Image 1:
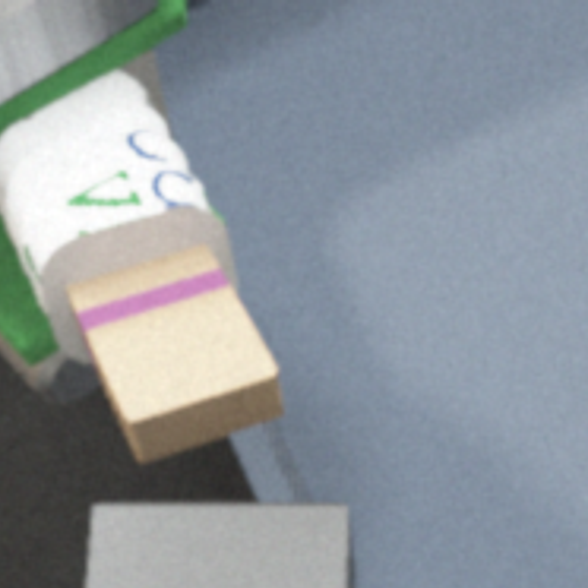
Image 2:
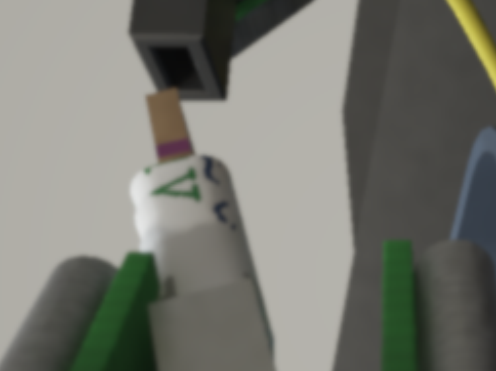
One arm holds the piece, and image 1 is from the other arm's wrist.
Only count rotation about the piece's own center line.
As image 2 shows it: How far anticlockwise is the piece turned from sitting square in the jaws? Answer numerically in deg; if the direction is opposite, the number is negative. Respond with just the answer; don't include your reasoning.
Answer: 2
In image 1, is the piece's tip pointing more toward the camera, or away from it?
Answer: toward
